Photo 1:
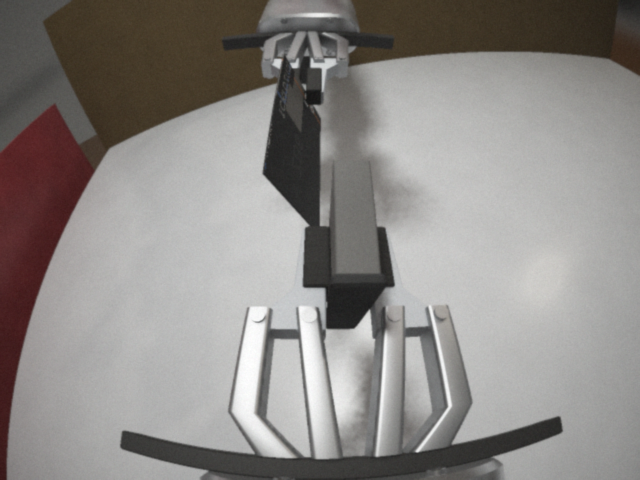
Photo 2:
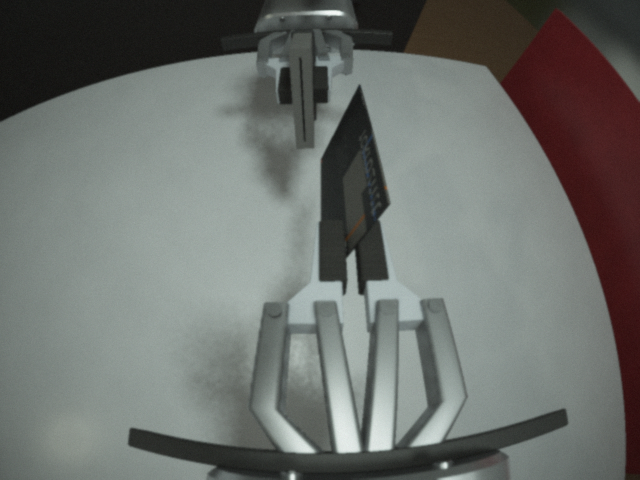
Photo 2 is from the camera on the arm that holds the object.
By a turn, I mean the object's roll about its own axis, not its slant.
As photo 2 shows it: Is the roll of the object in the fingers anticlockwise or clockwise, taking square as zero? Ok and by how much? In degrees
clockwise, 22°

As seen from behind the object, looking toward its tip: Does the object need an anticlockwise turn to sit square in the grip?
yes

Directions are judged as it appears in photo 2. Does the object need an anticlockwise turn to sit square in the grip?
yes
